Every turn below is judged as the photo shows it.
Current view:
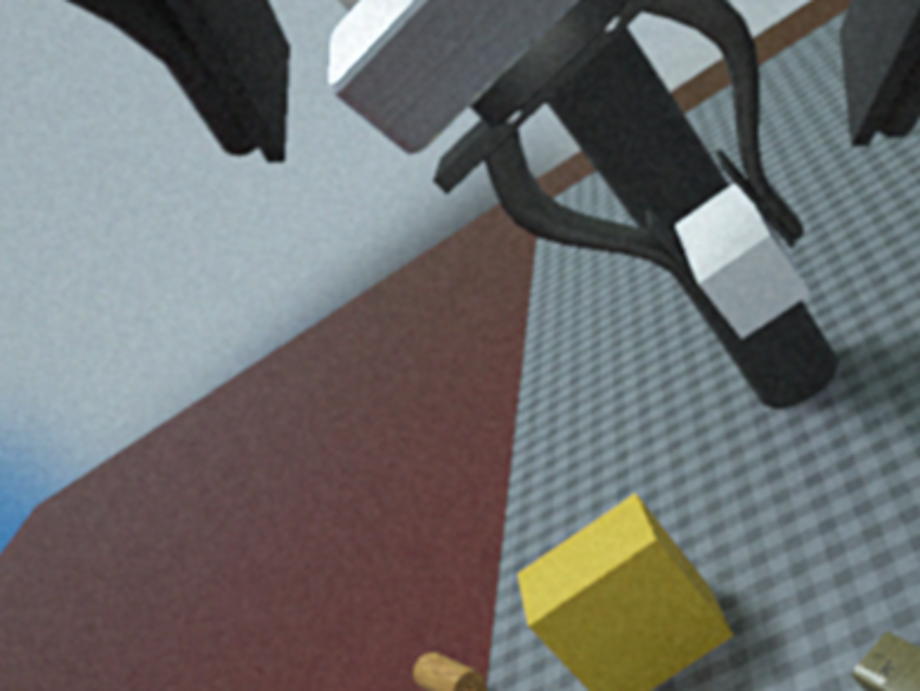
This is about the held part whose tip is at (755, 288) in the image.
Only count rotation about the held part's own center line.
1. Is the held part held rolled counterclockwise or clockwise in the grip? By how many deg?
6° clockwise
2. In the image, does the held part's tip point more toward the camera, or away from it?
toward
